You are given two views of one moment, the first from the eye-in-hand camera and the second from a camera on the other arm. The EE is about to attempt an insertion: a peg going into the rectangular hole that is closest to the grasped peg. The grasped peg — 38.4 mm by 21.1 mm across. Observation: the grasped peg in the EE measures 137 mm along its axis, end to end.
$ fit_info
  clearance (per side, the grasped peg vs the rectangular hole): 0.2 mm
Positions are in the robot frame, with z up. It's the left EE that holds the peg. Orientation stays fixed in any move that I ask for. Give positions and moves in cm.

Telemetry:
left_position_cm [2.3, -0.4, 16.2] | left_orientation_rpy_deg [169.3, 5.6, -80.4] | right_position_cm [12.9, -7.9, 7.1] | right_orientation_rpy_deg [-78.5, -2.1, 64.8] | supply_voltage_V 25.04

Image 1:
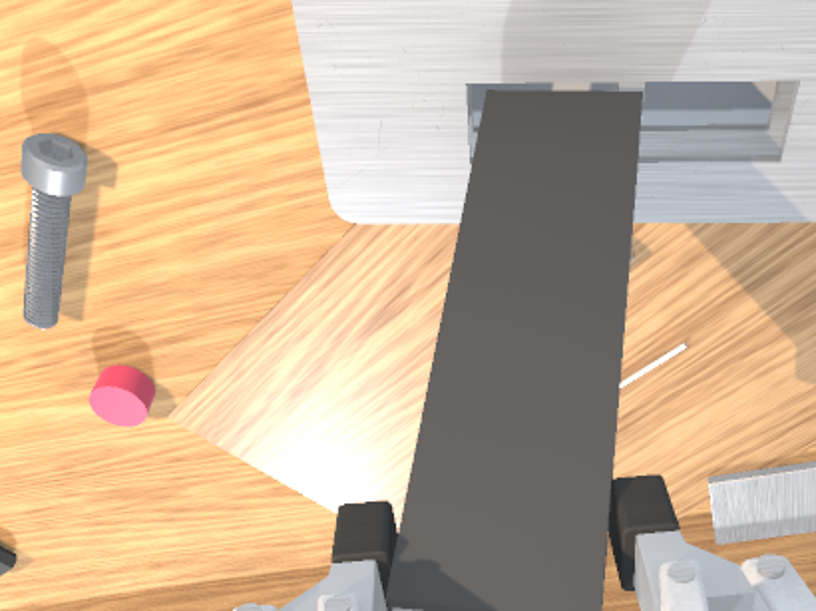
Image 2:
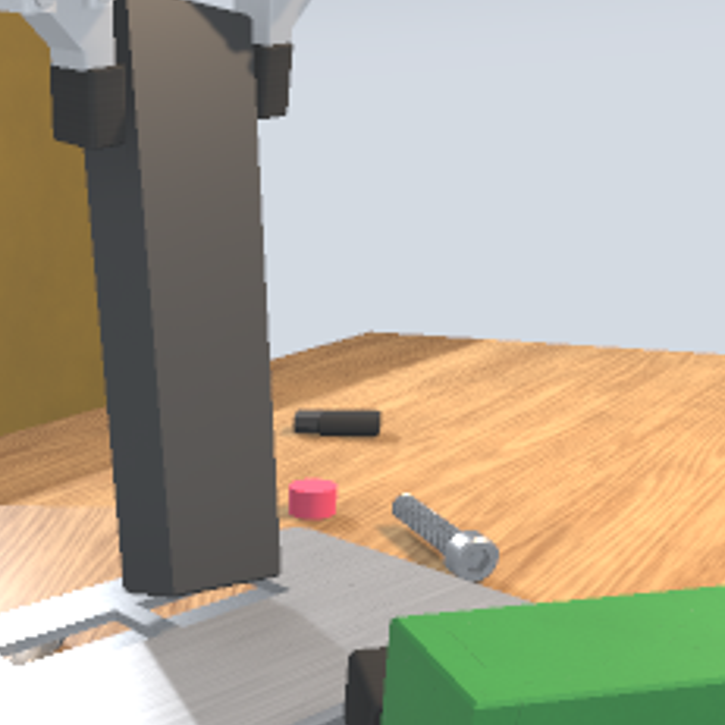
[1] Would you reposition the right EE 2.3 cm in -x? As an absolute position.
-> [10.6, -7.9, 7.1]
